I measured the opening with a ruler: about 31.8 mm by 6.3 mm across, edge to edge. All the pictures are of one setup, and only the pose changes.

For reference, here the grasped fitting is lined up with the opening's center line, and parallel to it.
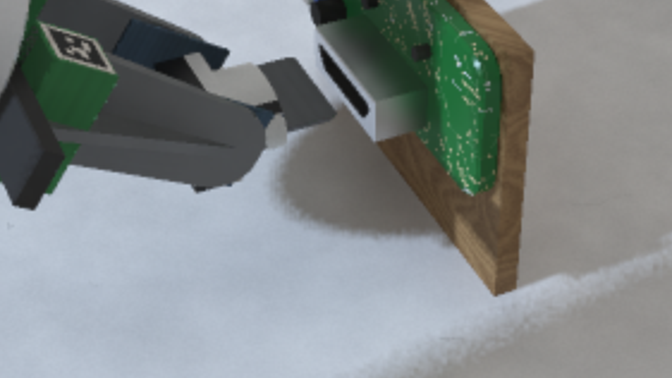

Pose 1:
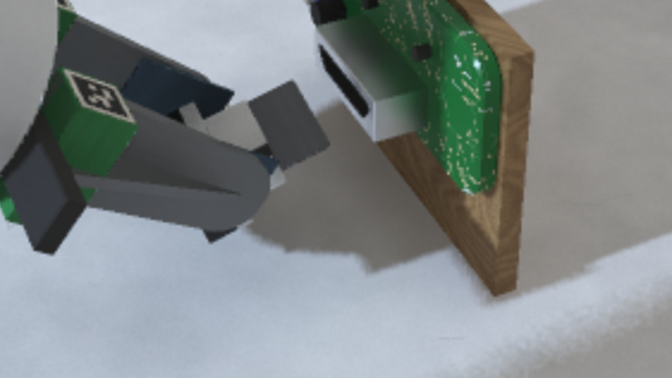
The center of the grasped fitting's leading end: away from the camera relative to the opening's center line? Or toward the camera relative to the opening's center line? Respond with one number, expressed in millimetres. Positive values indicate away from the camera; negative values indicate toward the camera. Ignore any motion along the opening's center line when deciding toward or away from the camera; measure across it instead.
5
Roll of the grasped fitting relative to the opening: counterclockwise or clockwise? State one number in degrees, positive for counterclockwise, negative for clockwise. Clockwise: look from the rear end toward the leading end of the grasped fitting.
-2
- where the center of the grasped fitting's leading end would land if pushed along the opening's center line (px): [343, 107]
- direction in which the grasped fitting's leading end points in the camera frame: [0.89, -0.44, 0.13]

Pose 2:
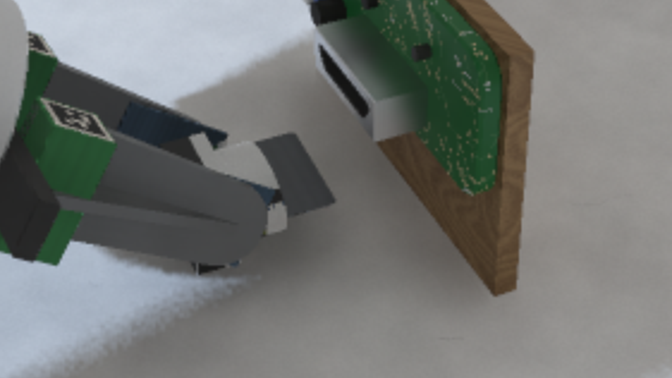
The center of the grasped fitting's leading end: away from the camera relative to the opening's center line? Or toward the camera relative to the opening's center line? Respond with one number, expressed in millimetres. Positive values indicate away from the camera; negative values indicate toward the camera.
17
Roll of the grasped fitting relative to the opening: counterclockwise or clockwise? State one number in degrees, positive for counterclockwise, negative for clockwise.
-7
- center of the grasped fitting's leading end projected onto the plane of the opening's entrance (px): [342, 163]
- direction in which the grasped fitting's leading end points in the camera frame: [0.90, -0.21, 0.38]

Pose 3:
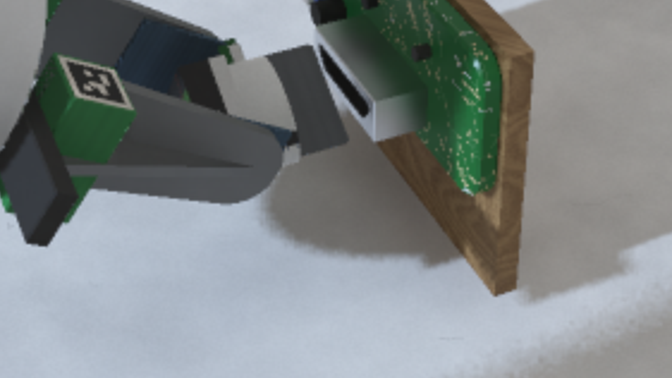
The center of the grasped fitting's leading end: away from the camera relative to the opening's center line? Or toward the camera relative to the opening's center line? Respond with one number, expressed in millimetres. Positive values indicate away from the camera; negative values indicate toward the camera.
0
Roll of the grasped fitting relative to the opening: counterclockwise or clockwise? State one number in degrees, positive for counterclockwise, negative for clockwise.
-34
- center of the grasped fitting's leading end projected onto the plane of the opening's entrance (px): [345, 90]
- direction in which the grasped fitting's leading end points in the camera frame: [0.90, -0.22, 0.39]

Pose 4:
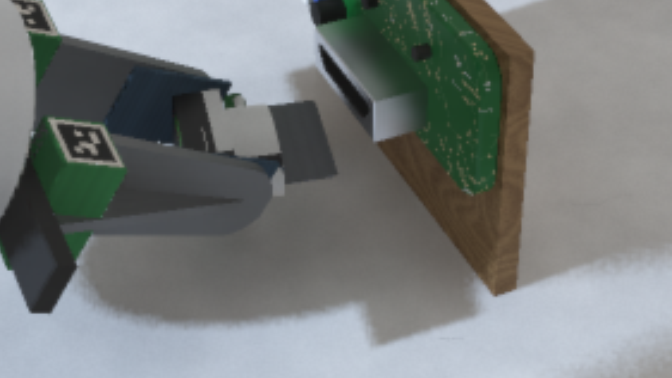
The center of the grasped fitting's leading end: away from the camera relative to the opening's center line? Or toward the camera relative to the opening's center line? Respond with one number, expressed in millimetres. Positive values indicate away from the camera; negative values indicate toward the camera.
10
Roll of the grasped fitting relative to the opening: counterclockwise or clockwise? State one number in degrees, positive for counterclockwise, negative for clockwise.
-8
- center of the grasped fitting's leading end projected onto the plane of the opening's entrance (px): [344, 136]
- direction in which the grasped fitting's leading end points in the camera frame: [0.97, -0.11, 0.22]

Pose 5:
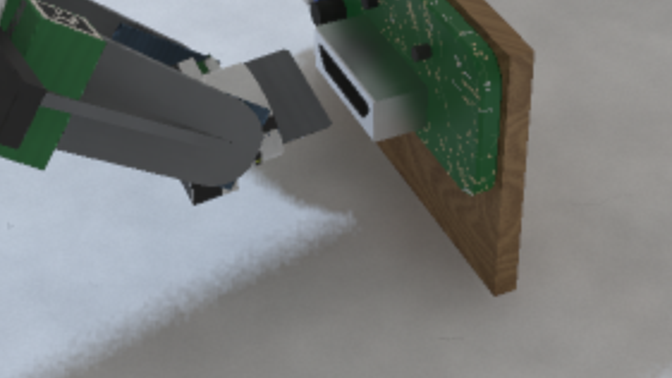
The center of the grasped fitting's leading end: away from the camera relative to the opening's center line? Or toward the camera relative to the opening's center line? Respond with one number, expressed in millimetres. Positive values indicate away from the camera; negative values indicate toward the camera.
1
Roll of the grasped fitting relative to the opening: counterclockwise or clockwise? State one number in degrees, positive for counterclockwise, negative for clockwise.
-13
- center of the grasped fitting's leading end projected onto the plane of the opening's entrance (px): [342, 81]
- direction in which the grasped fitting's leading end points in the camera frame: [0.90, -0.30, 0.33]

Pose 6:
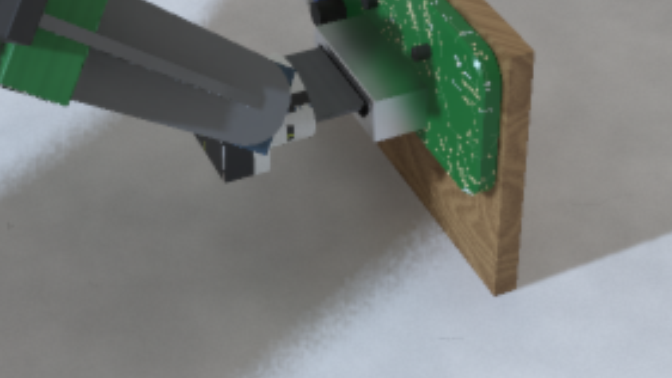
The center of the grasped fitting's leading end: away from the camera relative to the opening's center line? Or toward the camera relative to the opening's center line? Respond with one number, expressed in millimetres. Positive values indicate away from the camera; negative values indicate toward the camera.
0
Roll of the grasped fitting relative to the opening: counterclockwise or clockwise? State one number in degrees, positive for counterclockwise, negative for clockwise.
0
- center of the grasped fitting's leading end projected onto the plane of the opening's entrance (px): [343, 81]
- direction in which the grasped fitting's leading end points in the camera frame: [0.90, -0.22, 0.38]

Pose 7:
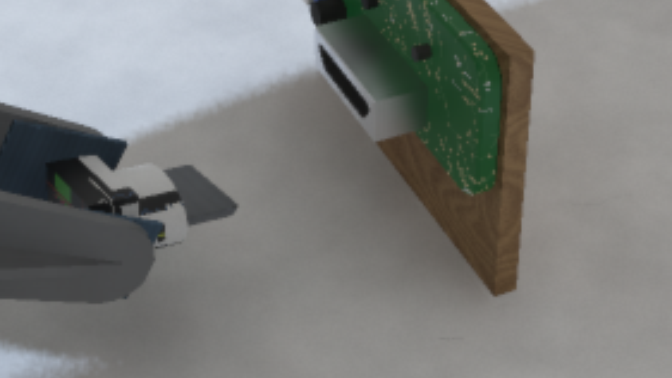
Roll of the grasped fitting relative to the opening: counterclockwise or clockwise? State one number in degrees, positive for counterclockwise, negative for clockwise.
13
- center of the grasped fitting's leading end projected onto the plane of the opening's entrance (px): [359, 150]
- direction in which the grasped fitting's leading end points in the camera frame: [0.86, -0.14, 0.50]
